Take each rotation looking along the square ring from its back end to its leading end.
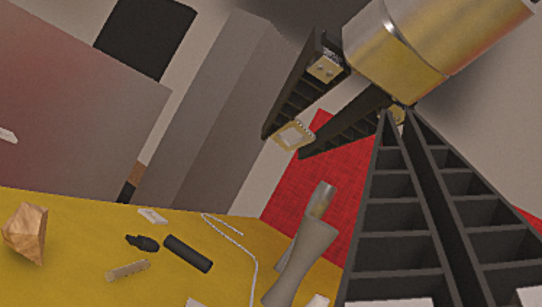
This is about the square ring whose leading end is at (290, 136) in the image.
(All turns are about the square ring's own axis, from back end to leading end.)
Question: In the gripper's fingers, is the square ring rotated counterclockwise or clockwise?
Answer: counterclockwise
